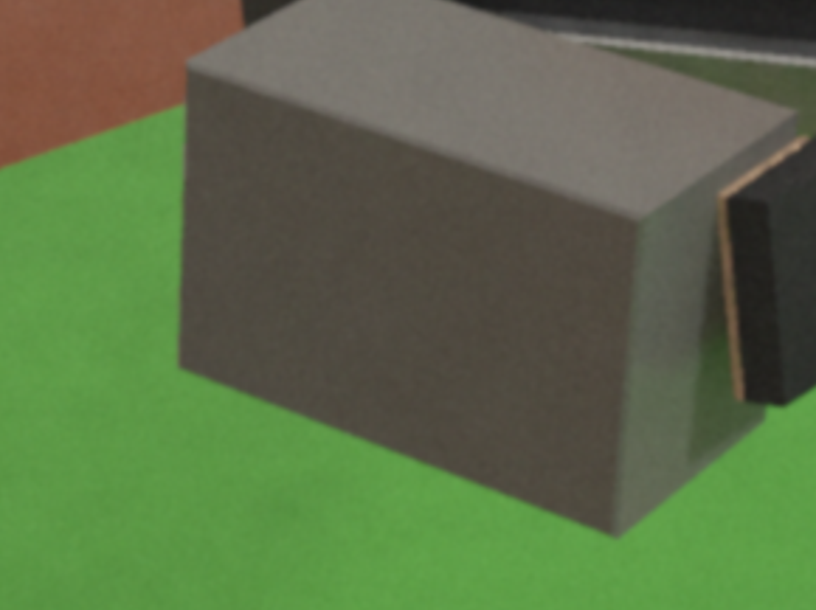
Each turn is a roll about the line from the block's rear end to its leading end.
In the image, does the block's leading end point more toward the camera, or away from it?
toward
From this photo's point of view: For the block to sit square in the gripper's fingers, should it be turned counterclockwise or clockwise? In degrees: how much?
11.1 degrees counterclockwise
